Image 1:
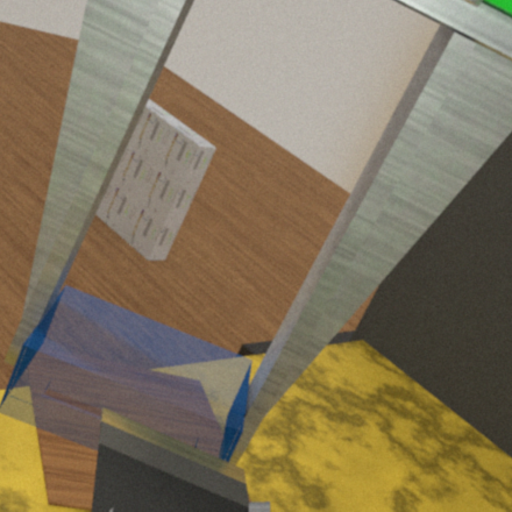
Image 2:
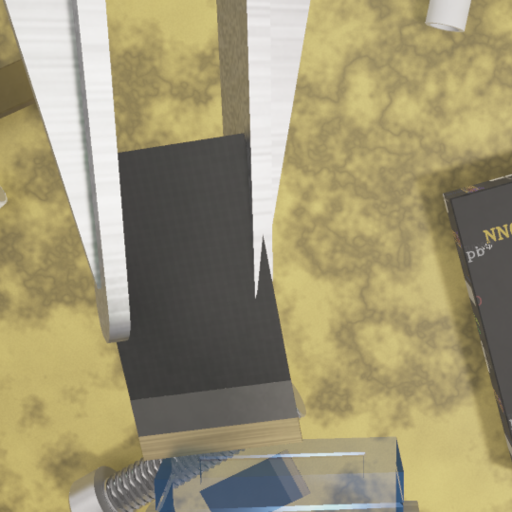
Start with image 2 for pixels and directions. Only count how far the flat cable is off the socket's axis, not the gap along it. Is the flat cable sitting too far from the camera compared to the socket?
No

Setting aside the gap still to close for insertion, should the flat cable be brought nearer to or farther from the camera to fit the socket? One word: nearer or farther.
farther

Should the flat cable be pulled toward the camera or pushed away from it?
pushed

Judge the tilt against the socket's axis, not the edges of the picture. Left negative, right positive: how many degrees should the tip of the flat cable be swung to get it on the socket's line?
-9°

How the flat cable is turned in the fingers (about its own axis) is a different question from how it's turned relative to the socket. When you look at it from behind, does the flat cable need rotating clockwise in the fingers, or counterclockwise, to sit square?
counterclockwise

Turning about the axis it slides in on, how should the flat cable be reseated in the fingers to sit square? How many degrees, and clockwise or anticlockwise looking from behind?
32 degrees anticlockwise

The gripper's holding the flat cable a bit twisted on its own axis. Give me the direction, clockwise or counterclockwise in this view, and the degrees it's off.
Clockwise, 32°

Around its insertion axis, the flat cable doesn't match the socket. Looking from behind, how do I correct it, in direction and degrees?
Counter-clockwise by 7°

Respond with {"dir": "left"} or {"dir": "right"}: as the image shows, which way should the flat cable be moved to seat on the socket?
{"dir": "right"}
